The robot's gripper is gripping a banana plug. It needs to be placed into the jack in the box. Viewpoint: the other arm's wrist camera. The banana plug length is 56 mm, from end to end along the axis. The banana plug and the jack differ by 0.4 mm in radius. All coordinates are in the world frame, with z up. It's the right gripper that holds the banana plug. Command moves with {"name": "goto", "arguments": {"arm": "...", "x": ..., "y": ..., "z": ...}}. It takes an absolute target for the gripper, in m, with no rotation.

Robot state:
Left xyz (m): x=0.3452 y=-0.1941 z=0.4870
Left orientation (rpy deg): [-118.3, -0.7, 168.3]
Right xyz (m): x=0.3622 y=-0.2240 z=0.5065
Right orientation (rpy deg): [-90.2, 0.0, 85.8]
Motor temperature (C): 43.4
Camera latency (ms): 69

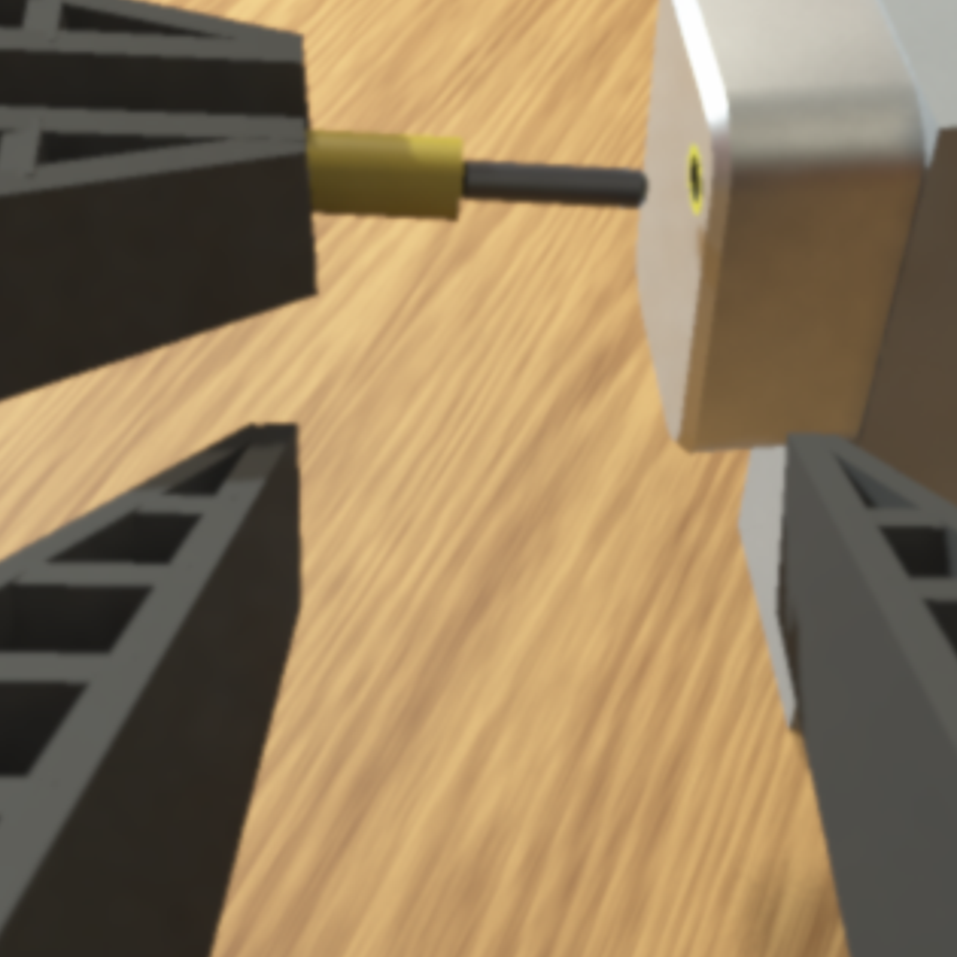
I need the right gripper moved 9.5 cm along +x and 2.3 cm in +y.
{"name": "goto", "arguments": {"arm": "right", "x": 0.4572, "y": -0.2010, "z": 0.5065}}
